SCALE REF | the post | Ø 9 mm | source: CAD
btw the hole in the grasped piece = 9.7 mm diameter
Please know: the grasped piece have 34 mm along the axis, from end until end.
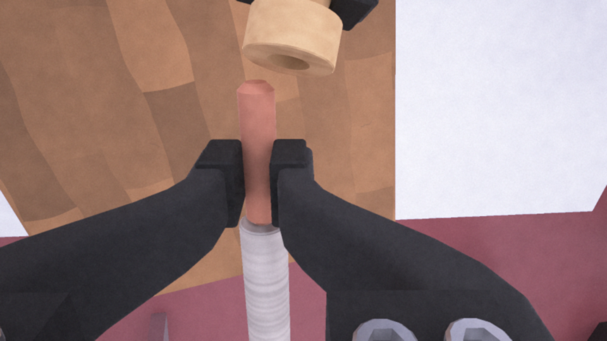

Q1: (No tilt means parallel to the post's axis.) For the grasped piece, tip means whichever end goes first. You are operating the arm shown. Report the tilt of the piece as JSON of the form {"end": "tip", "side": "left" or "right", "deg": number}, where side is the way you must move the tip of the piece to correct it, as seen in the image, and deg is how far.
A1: {"end": "tip", "side": "right", "deg": 13}
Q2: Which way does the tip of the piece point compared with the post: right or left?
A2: Left
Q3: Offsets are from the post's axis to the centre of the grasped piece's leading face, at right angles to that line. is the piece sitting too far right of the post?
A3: yes
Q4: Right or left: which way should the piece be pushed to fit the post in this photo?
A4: It should be pushed to the left.
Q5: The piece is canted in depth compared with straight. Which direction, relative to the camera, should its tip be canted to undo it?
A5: Away from the camera
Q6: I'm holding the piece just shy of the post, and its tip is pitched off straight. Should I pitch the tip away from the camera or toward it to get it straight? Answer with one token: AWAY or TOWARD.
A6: AWAY
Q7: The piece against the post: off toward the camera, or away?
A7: toward the camera
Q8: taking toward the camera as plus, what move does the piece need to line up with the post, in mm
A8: -4 mm
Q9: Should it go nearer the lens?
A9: No
